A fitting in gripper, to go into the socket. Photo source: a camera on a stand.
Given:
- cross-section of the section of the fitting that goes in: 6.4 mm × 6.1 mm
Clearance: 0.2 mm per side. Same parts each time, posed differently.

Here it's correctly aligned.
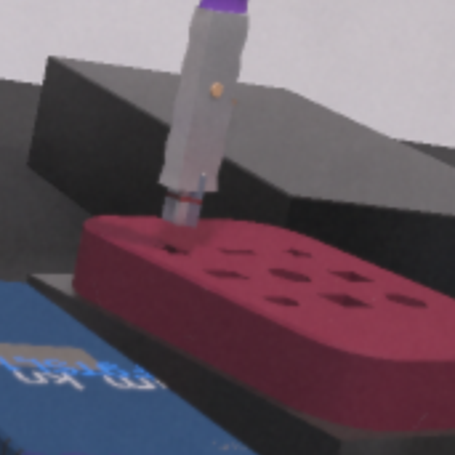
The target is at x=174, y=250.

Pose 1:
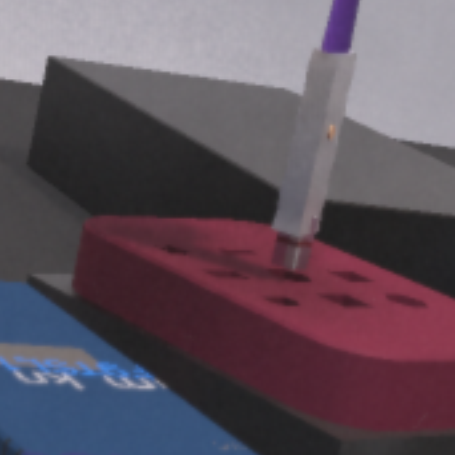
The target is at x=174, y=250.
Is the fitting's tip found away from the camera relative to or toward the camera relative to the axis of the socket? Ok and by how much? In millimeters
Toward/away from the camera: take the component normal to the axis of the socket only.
4 mm toward

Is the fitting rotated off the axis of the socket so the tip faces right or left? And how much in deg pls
0.9 degrees left
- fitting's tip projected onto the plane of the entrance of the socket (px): x=284, y=279

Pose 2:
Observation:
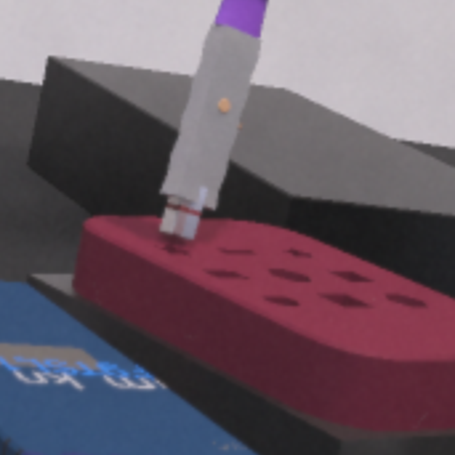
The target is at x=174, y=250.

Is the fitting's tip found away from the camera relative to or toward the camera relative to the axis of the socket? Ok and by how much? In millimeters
5 mm away

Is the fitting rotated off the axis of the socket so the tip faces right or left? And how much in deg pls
4.8 degrees left
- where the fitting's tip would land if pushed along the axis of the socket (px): x=175, y=244

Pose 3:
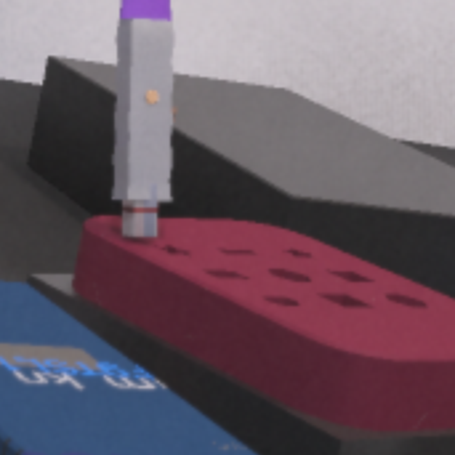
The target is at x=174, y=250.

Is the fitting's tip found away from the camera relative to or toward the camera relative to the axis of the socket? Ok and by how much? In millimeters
0 mm

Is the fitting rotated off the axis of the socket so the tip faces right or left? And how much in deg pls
10.1 degrees right
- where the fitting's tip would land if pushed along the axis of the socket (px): x=139, y=242

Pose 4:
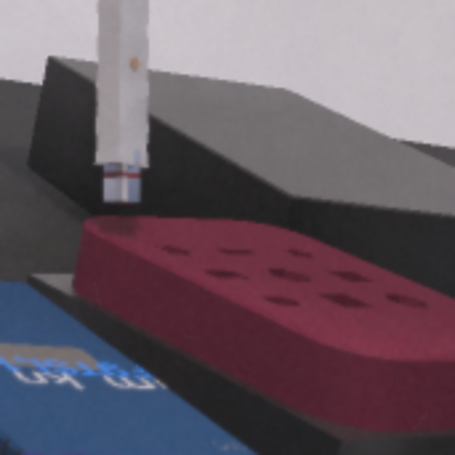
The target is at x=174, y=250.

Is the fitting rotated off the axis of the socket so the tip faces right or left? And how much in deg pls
10.7 degrees right
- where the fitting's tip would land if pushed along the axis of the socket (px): x=114, y=238

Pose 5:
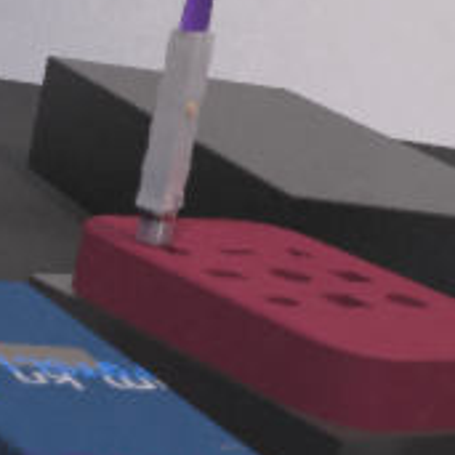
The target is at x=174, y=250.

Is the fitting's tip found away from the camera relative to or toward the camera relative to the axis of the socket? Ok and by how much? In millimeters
1 mm away

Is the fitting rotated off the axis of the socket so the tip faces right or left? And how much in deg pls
0.1 degrees left
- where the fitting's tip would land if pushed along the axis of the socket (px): x=150, y=244

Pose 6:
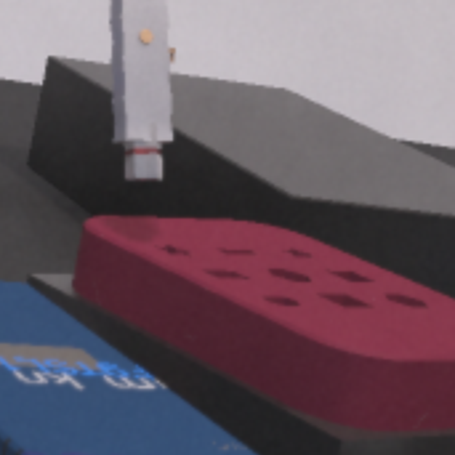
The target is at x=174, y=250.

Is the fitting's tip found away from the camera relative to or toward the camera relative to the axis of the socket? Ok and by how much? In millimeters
6 mm toward

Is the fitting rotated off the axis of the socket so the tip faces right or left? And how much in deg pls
13.3 degrees right
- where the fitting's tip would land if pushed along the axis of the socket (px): x=130, y=249

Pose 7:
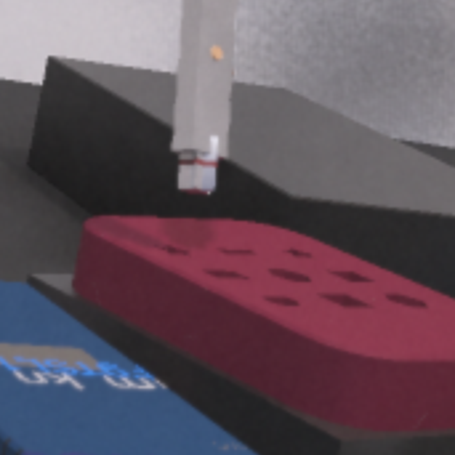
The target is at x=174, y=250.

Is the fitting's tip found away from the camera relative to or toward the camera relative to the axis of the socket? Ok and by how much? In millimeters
2 mm toward

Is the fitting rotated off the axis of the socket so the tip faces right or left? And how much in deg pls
7.3 degrees right
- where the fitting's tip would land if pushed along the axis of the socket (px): x=184, y=255
